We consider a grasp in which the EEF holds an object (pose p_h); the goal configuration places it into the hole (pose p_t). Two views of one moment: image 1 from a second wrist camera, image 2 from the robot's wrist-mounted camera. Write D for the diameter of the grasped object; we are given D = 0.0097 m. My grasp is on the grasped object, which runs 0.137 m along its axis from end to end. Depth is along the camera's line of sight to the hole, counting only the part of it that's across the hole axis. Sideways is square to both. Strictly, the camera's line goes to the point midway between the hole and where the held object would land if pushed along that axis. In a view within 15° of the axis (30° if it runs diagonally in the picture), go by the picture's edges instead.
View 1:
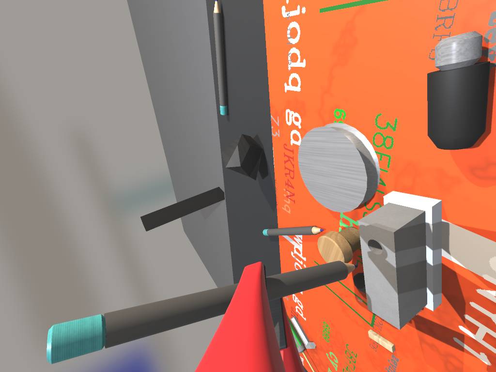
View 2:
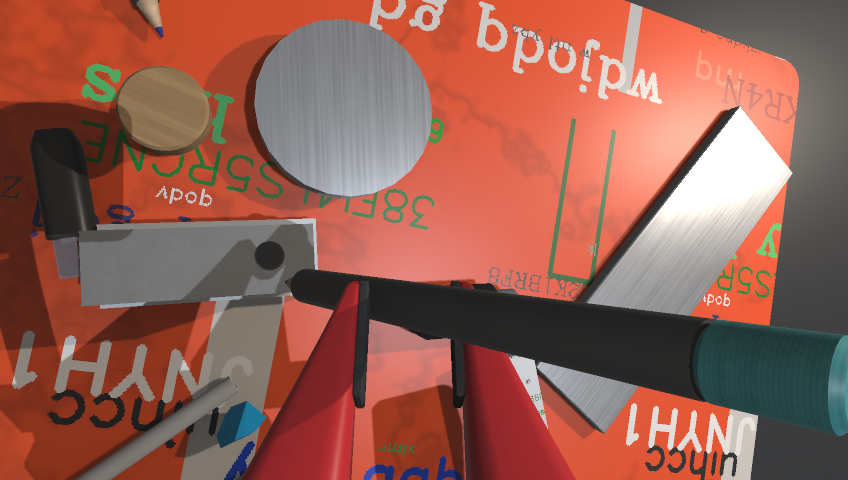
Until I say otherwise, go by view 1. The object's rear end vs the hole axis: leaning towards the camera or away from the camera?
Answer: Towards
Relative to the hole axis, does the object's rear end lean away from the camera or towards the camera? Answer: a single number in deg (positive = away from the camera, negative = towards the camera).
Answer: -18
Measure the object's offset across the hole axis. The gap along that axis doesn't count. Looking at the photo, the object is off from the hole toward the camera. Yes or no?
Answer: Yes
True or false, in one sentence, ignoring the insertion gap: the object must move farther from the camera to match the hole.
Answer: True, it must move farther from the camera.
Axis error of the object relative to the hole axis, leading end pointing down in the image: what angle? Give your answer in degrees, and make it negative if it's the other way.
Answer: 12
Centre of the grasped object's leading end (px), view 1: [356, 265]
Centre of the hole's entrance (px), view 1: [374, 247]
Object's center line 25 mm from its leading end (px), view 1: [326, 273]
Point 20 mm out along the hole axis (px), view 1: [353, 261]
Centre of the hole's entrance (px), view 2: [269, 255]
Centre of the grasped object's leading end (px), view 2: [286, 282]
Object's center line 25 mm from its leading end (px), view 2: [324, 288]
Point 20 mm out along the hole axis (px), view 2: [269, 256]
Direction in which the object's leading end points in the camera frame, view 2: [-0.61, -0.01, 0.79]
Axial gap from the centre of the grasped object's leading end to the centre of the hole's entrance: 26.5 mm
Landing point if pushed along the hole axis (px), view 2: [284, 277]
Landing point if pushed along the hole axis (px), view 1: [386, 245]
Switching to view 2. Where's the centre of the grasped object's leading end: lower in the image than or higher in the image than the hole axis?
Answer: Lower
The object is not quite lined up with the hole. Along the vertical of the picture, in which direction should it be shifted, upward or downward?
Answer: Upward
